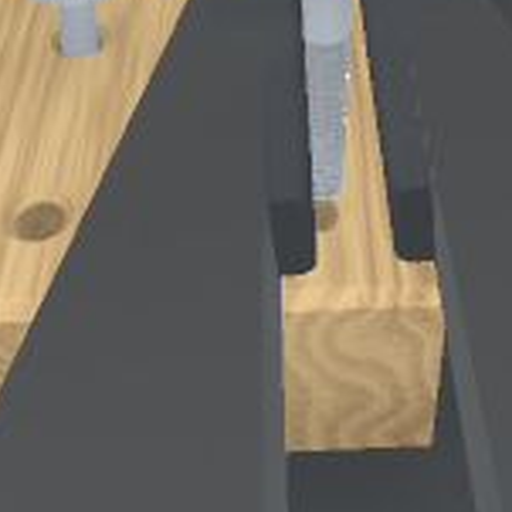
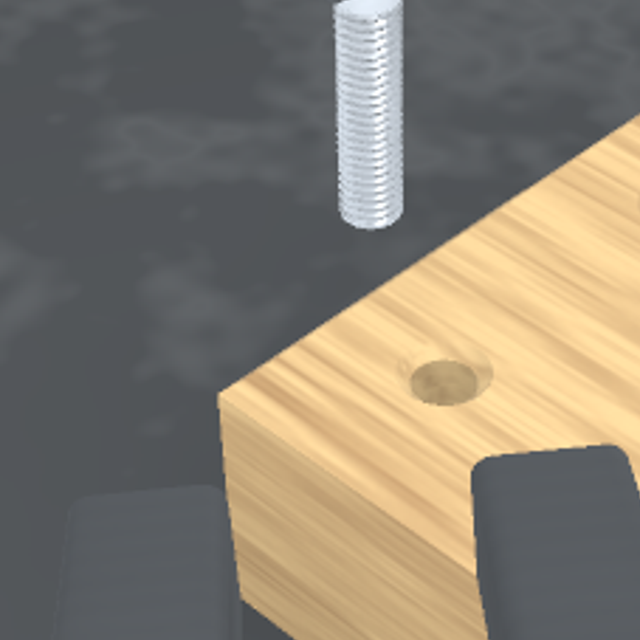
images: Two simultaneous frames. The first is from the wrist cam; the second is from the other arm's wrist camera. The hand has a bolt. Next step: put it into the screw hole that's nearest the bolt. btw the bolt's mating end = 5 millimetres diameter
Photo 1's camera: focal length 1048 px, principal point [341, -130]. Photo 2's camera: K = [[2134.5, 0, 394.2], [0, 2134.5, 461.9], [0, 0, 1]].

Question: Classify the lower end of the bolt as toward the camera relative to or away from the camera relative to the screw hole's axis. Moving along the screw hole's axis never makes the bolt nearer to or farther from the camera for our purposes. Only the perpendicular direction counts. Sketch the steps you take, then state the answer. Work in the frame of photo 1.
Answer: Photo 1: lower end at [319, 183], screw hole at [314, 205]
Photo 2: lower end at [371, 210], screw hole at [444, 372]
Let g be the gap along the axis, d the offset away from photo 1's camera, and s the offset to the right in photo 1
s ≈ 0.5 mm
In photo 1 it looks 2.1 mm out along the axis: 0.68 g + 0.74 d = 2.1
In photo 2 it looks 12.4 mm out along the axis: 0.74 g - 0.49 d - 0.46 s = 12.4
Solving: g = 11.8 mm, d = -8.0 mm
Final answer: Toward
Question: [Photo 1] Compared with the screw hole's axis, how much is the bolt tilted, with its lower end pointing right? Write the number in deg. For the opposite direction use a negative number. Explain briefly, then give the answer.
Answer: Lower end at [319, 183]
20 mm back along its center line: [323, 21]
If it were straight, that would be at [323, 21]
The difference has a component of 0.0 px right
At about 11.22 px/mm, that's 0.0 / 11.22 = 0.0 mm
Its rear end leans asin(0.0 / 20) = 0° that way
Final answer: 0
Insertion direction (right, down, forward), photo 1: [-0.03, 0.87, 0.50]
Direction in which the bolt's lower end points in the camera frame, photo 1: [-0.03, 0.87, 0.50]
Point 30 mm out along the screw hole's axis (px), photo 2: [449, 53]
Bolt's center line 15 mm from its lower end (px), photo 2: [368, 47]
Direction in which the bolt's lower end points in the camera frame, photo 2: [0.01, 0.71, 0.71]
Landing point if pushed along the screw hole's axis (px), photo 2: [373, 325]
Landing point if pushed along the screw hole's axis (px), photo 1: [317, 264]
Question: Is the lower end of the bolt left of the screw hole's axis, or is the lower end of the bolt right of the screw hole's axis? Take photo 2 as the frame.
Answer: Left
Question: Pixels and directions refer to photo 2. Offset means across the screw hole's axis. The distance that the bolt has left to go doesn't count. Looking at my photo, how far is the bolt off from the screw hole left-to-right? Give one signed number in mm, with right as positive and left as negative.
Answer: -5.7 mm
